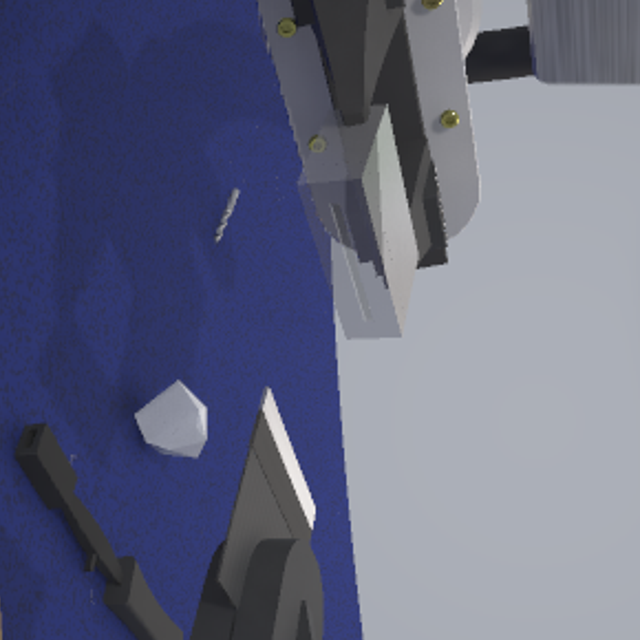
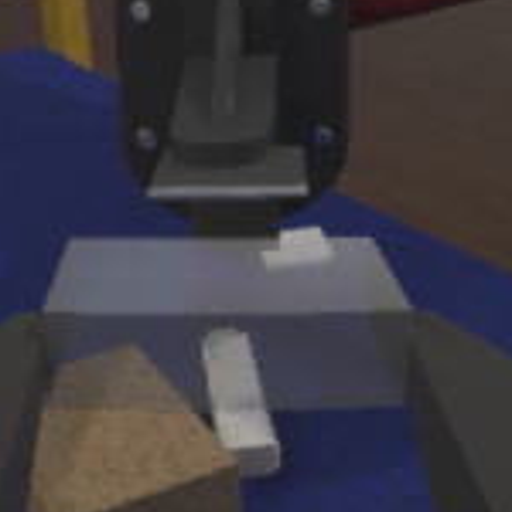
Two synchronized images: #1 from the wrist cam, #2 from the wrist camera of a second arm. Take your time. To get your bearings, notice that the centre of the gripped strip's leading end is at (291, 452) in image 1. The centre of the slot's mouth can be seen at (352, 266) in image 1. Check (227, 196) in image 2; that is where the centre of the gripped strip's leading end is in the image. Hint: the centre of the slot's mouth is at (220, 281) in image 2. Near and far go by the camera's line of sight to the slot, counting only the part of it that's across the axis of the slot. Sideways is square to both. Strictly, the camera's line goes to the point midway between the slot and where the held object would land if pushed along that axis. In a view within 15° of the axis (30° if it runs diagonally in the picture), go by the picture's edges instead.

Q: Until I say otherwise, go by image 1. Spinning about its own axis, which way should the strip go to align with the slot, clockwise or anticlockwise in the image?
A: It should go anticlockwise.
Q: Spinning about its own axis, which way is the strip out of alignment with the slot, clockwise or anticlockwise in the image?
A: It's out clockwise.
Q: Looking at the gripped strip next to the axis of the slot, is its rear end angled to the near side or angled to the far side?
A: Near side
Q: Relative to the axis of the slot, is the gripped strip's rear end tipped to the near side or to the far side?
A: Near side
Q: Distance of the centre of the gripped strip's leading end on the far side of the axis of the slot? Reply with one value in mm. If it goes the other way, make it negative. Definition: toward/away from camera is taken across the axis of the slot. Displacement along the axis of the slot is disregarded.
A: -1.9
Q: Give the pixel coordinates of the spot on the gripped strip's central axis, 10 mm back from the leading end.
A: (279, 510)
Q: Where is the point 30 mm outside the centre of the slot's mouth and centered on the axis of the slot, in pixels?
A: (316, 399)
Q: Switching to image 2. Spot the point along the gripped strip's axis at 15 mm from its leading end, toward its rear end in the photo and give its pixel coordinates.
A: (230, 168)
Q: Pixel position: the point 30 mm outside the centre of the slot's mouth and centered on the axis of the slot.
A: (214, 213)
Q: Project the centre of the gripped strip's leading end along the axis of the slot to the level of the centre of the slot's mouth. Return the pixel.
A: (240, 286)
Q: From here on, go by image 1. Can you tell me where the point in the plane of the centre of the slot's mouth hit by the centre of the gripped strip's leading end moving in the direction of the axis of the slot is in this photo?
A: (346, 255)
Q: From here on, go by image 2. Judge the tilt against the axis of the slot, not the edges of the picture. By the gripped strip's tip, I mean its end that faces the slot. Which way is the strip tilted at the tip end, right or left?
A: Left
